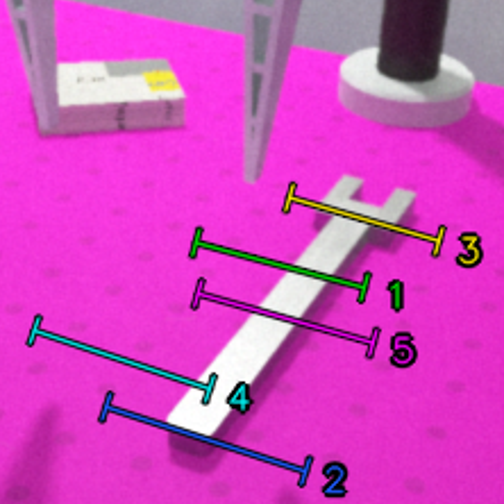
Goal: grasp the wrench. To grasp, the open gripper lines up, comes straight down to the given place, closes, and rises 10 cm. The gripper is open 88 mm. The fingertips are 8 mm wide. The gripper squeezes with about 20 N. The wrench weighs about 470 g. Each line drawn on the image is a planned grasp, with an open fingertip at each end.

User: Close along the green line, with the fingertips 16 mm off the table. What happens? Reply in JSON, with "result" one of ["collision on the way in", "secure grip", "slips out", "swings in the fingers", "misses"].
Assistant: {"result": "misses"}
